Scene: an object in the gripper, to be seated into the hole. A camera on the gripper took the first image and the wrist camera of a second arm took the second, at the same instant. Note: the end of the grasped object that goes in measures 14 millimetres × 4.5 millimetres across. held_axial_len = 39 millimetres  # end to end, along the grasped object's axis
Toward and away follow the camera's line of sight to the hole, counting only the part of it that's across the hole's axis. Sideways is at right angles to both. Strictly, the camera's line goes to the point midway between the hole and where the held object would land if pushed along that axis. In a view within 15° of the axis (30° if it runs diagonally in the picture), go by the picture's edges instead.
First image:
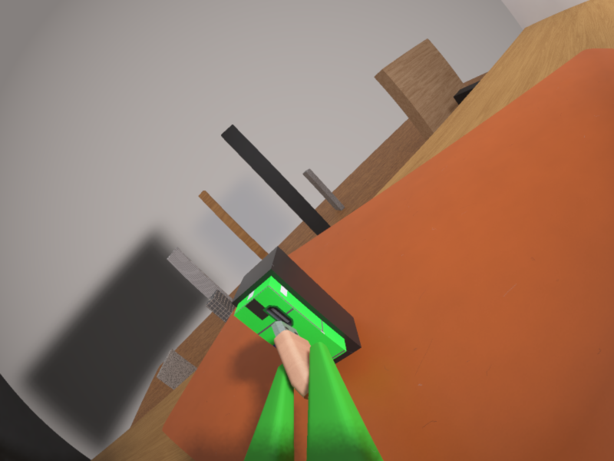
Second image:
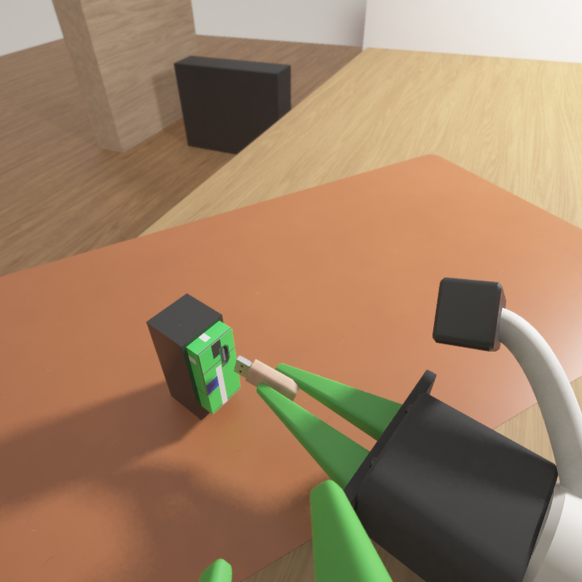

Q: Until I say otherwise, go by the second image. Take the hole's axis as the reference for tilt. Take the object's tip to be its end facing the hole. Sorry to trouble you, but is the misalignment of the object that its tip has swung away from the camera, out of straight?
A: No
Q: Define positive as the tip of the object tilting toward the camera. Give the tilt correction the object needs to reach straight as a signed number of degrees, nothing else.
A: -20
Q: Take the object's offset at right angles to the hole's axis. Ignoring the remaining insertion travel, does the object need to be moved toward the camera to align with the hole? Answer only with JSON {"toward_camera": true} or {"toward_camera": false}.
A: {"toward_camera": true}
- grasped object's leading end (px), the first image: (285, 328)
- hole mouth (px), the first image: (280, 316)
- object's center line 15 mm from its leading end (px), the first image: (295, 350)
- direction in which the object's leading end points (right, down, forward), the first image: [-0.35, -0.32, 0.88]
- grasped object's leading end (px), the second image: (236, 362)
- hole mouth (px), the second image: (225, 354)
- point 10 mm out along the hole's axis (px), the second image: (237, 363)
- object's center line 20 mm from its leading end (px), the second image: (266, 379)
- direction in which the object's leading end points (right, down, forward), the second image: [-0.88, -0.46, 0.15]
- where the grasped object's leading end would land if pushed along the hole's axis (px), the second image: (227, 356)
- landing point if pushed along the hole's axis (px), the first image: (286, 318)
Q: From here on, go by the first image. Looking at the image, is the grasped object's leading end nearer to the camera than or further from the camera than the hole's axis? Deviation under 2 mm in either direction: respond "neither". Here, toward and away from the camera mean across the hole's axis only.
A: neither
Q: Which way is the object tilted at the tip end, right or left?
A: Left
